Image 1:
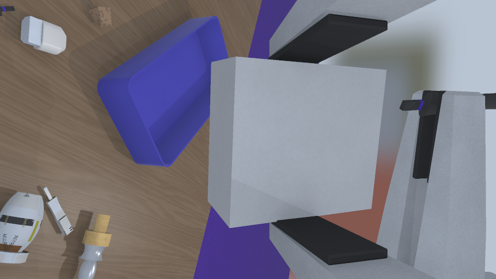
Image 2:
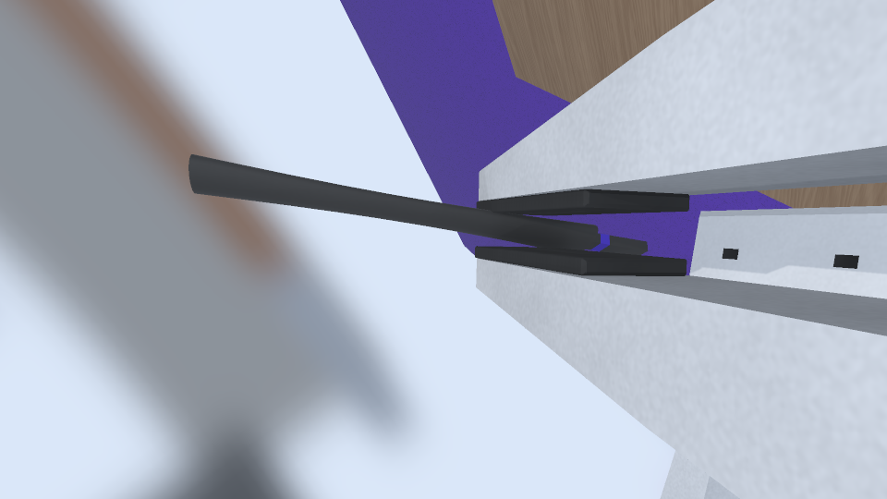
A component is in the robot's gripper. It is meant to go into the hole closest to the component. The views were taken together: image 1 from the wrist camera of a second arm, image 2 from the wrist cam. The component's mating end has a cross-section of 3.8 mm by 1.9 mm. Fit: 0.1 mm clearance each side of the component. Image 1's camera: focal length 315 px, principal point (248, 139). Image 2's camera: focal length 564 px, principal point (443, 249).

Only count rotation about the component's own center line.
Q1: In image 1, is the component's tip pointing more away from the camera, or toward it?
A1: Toward

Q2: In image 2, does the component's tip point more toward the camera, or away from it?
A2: Away

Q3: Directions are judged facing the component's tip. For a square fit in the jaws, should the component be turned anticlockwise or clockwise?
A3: Anticlockwise

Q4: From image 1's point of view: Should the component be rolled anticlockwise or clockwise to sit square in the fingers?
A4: Anticlockwise

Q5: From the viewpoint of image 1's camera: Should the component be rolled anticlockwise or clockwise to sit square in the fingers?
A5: Anticlockwise

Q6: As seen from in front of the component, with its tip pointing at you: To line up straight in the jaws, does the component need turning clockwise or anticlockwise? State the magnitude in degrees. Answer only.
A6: 22° anticlockwise
